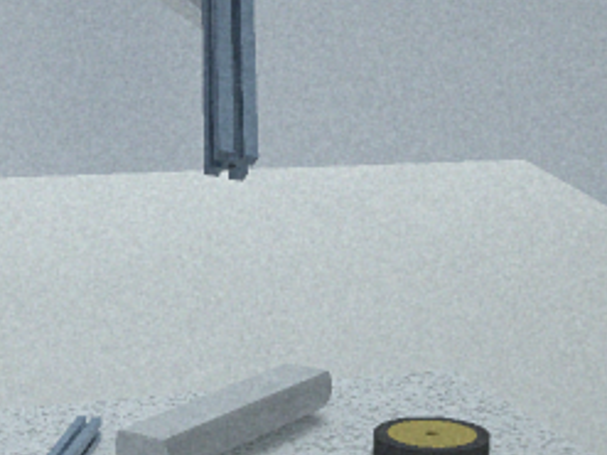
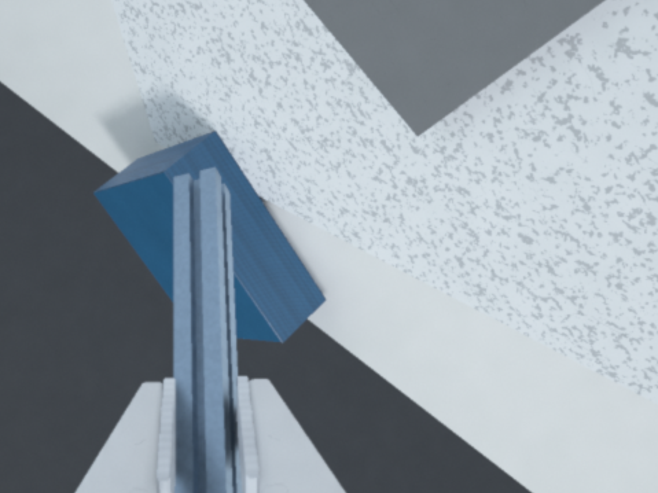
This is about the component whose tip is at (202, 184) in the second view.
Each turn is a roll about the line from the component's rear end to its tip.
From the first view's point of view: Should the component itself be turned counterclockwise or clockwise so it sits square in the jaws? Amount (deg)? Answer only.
Counterclockwise, 19°
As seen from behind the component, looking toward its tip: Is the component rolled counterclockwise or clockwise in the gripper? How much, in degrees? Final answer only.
Counterclockwise, 19°
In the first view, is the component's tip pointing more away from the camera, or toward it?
Toward
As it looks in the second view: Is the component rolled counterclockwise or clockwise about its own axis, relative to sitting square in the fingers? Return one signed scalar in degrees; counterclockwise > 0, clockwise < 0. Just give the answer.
+19
